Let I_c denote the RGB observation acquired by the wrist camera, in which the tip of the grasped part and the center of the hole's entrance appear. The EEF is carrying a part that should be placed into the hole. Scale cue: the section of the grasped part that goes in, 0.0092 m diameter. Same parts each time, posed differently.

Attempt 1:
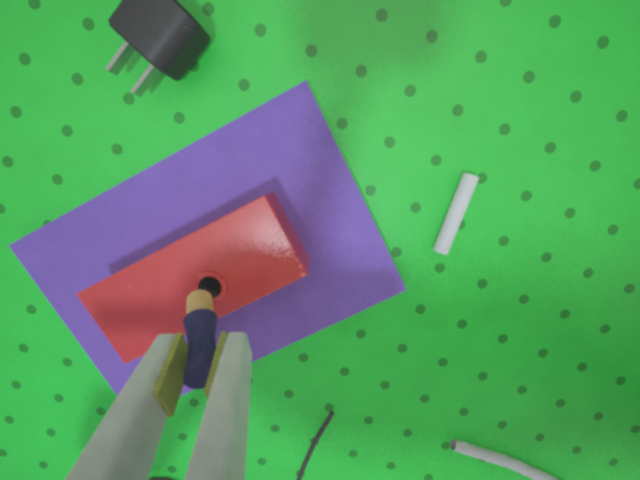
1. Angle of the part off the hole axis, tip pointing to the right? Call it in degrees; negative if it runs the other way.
-19
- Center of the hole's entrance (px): [209, 287]
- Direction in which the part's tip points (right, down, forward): [-0.32, -0.54, 0.78]

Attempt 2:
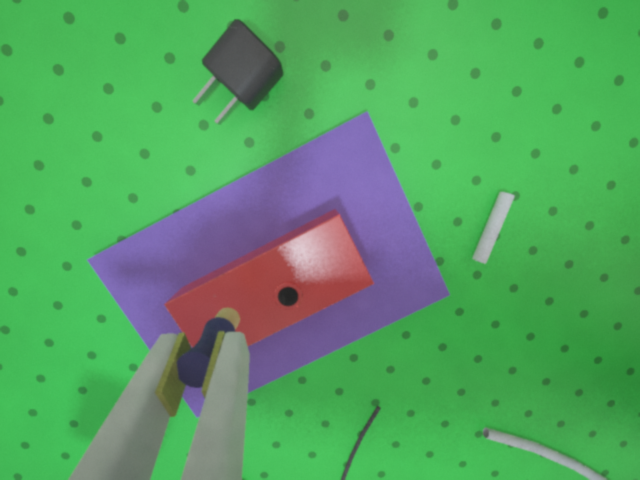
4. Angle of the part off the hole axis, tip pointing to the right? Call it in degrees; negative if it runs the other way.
2
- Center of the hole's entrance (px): [288, 296]
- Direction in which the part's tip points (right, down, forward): [0.01, -0.20, 0.98]

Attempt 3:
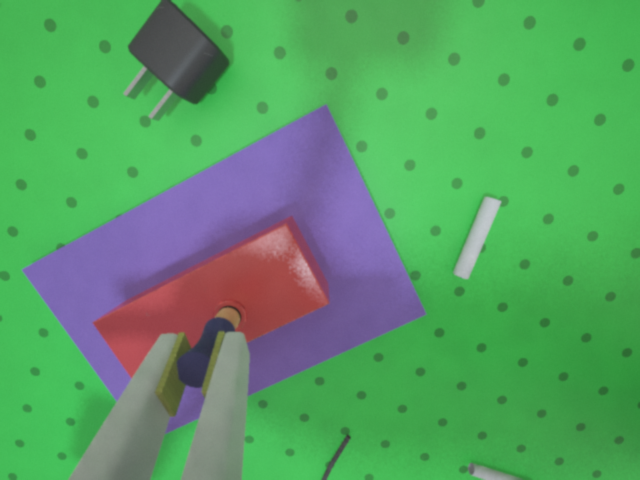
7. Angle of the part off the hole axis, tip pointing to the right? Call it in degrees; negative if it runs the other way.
0
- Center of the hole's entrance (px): [229, 316]
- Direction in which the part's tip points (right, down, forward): [0.01, -0.20, 0.98]

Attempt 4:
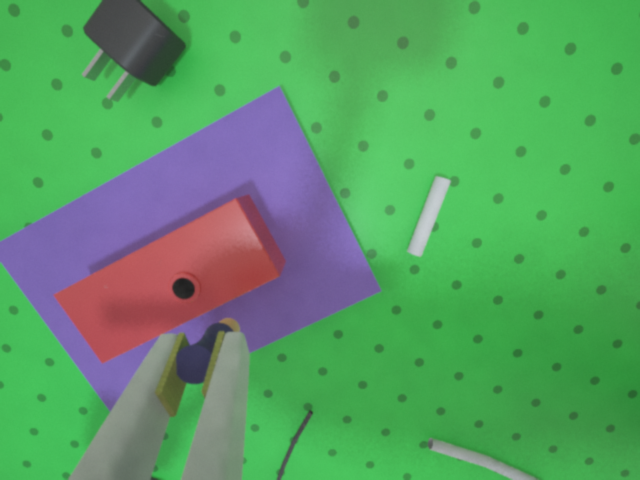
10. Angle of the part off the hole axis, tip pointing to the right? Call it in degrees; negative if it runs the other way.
0
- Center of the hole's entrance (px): [183, 288]
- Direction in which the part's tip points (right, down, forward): [0.01, -0.02, 1.00]
